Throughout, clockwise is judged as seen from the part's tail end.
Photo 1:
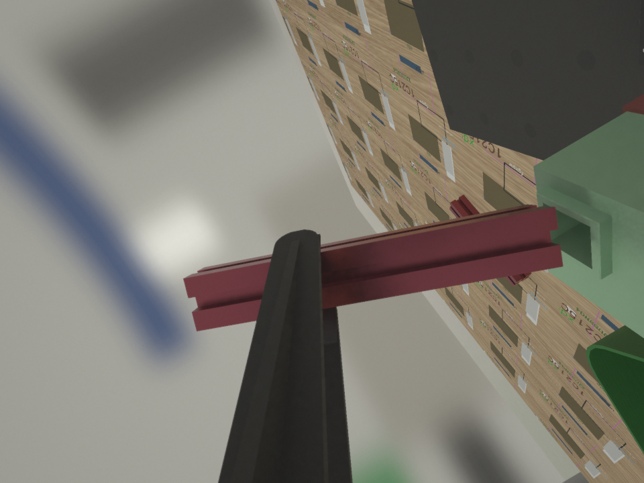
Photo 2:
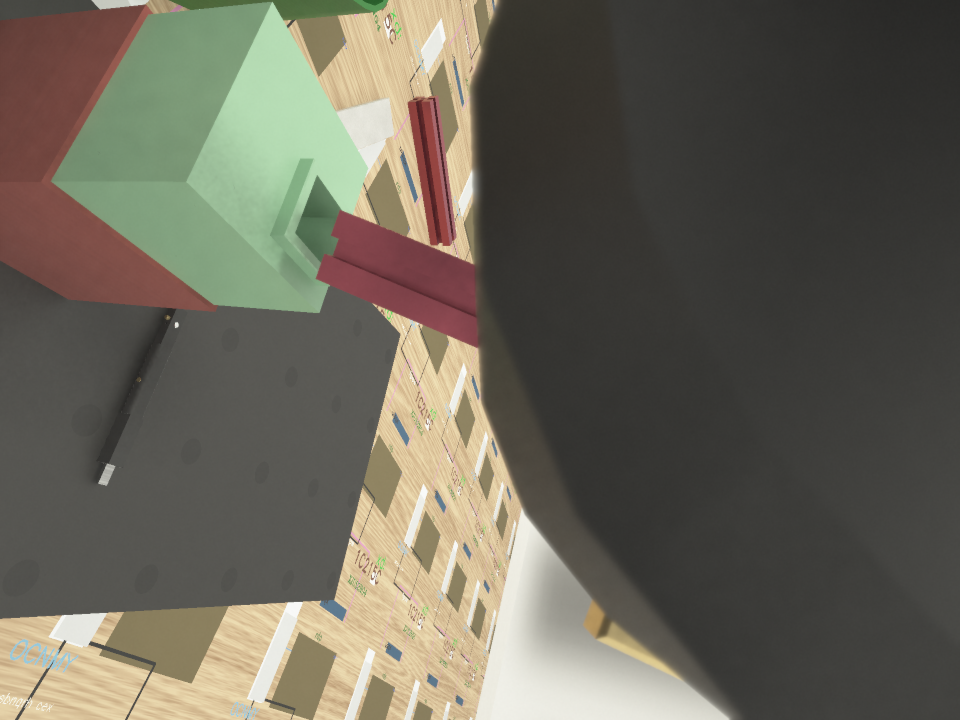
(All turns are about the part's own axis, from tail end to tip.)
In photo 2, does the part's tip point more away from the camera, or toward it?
Away

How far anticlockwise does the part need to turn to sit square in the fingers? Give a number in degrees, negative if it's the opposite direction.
-22.7
